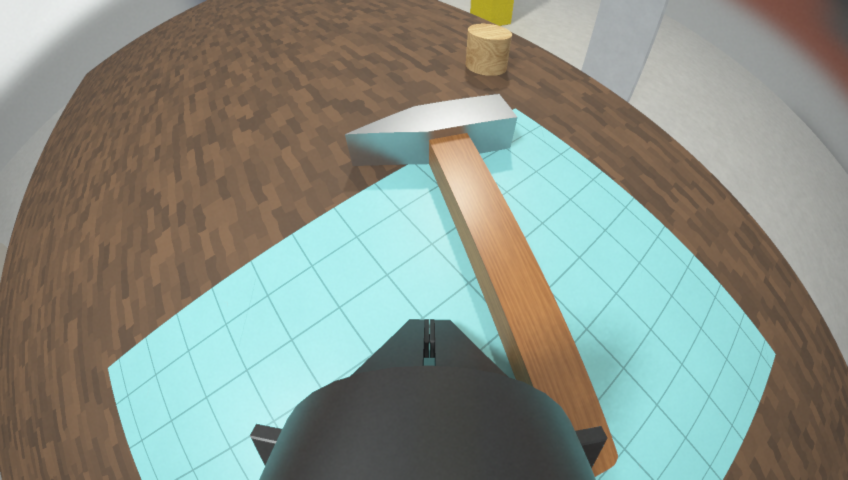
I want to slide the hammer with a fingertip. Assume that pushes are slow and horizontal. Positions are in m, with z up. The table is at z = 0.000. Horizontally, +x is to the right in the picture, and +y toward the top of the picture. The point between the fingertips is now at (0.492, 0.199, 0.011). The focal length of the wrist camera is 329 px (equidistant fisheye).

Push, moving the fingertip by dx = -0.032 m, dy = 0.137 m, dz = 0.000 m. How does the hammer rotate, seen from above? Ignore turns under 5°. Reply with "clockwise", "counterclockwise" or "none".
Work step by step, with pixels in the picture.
The push goes from (429, 326) to (381, 132).
In the picture, it goes mostly up.
The center of mass is at (451, 142).
The push's line passes left of the center of mass.
Pushing up, left of the center of mass, turns it clockwise.
Answer: clockwise
